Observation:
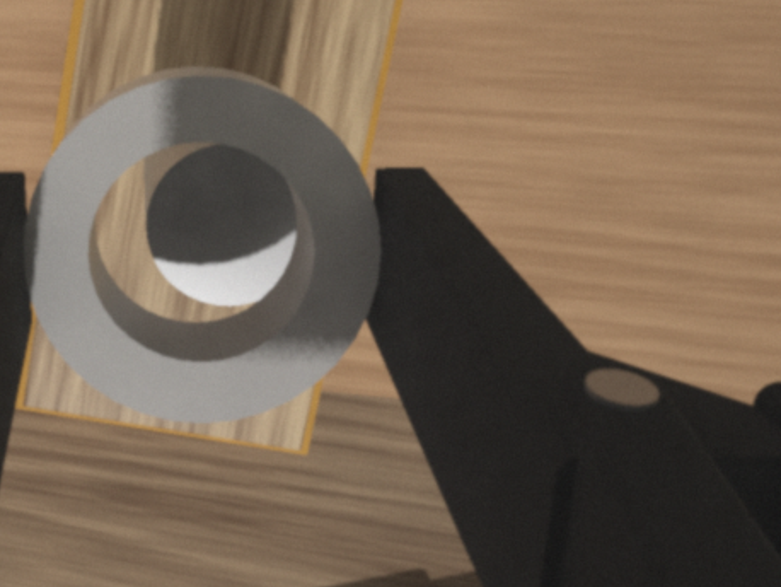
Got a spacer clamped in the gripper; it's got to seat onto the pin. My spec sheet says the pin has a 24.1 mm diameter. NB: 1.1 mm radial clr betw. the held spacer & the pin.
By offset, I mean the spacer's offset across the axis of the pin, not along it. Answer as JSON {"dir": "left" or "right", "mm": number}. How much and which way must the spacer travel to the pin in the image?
{"dir": "right", "mm": 5.7}
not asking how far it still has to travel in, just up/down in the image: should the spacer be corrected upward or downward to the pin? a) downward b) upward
a
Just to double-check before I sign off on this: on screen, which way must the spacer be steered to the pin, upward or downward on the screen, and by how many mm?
Downward, 3.6 mm
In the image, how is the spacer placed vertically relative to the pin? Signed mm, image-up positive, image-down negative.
+3.6 mm
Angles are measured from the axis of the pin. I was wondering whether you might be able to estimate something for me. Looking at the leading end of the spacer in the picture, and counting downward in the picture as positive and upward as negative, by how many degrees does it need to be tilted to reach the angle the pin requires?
-2°
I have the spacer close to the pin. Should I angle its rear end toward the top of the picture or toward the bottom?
Bottom
